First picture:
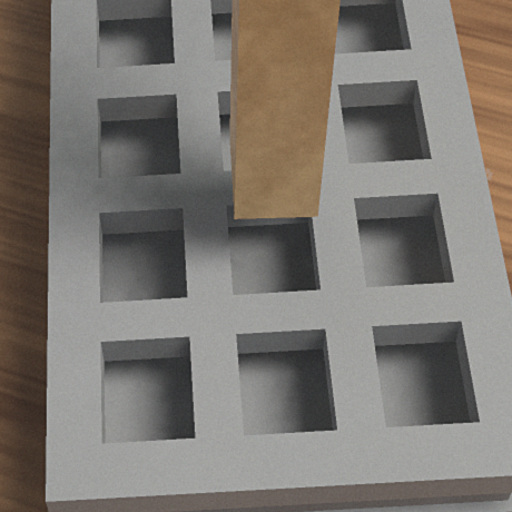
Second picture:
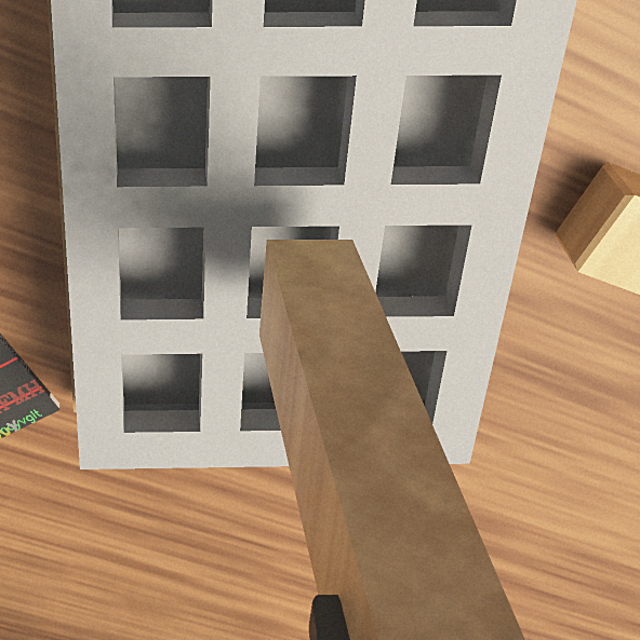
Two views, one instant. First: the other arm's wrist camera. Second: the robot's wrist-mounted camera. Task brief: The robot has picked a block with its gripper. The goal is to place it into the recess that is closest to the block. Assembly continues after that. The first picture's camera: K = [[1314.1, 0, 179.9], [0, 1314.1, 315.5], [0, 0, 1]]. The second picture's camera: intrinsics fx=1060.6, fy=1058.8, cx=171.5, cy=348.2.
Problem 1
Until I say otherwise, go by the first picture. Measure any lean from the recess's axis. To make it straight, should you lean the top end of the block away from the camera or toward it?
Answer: toward
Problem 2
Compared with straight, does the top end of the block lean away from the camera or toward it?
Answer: away
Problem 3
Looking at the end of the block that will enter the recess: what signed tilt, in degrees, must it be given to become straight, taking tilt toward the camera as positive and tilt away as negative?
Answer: -4°
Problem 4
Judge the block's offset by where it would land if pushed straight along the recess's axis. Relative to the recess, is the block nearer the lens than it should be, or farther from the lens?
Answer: Farther
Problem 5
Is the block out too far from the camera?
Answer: Yes
